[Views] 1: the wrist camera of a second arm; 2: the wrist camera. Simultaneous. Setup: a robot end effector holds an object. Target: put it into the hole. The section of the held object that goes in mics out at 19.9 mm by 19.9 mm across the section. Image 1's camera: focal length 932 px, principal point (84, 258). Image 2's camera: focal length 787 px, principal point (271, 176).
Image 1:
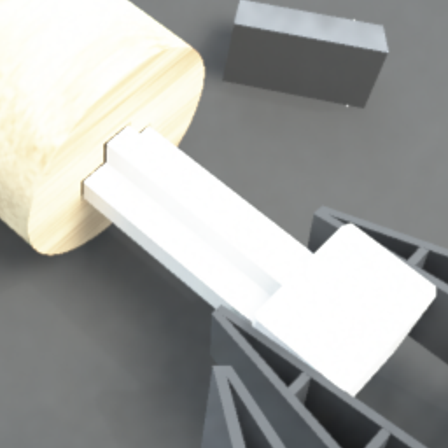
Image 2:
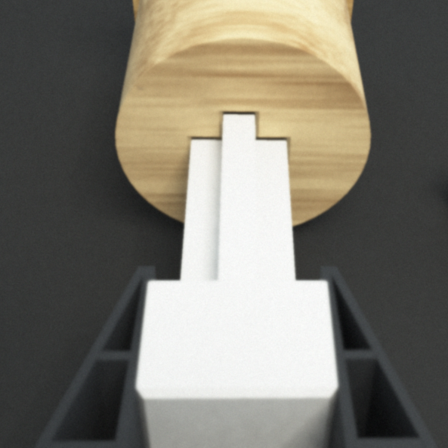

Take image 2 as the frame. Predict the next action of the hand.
It's lined up and straight, so slide it straight in.
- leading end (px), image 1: (116, 162)
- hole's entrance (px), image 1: (115, 162)
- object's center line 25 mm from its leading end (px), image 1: (204, 233)
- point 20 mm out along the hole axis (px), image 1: (185, 218)
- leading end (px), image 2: (238, 151)
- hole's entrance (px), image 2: (238, 151)
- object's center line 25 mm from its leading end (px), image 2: (238, 237)
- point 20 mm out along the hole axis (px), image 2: (238, 218)
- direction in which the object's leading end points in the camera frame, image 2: [-0.03, -0.67, 0.74]
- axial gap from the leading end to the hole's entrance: 0 mm
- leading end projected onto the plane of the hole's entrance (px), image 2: (238, 151)
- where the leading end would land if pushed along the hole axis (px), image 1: (116, 161)

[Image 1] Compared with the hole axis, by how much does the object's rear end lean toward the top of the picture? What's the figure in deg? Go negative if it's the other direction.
0
